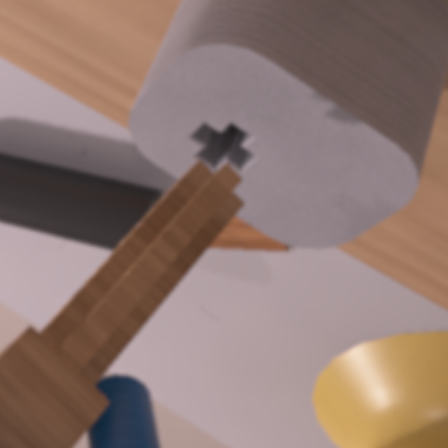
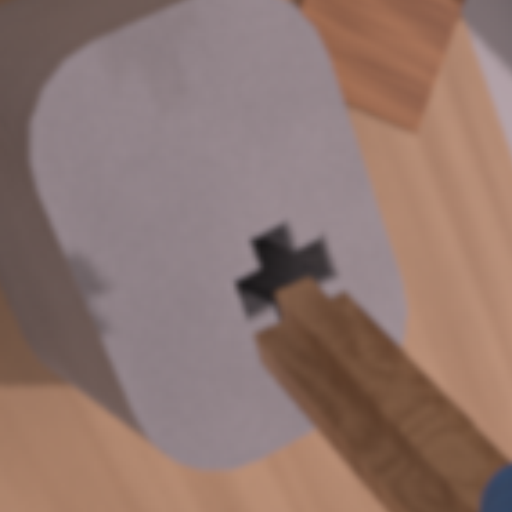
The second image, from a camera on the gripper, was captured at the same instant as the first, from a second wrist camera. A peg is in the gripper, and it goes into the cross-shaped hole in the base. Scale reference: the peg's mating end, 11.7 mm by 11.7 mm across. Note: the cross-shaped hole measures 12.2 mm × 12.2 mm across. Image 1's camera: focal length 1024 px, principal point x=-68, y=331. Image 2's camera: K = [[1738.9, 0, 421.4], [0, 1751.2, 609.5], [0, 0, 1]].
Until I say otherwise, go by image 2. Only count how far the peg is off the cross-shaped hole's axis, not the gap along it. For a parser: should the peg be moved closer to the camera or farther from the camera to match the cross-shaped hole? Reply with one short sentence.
It should be moved farther from the camera.
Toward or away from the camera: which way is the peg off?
Toward the camera
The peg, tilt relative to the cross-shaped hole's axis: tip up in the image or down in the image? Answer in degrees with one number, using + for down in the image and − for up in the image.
-14
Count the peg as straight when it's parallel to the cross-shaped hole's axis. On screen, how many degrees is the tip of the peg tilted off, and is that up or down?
14°, up
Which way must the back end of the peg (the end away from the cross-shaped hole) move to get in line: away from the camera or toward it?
Toward it
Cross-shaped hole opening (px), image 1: x=223, y=147
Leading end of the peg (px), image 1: x=216, y=186
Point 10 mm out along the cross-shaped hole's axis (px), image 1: x=208, y=183
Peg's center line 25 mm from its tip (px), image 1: x=151, y=260
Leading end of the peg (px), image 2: x=302, y=325
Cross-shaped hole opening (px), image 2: x=285, y=278
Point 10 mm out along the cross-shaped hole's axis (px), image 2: x=322, y=295
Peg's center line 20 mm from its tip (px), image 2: x=386, y=418
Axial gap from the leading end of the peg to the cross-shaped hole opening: 1.44 cm
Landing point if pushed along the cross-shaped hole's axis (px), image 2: x=249, y=300
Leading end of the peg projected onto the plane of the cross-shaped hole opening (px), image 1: x=236, y=132
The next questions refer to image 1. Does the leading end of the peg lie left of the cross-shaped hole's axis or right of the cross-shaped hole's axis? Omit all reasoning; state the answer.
Right
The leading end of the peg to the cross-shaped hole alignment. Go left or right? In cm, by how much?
0.14 cm left
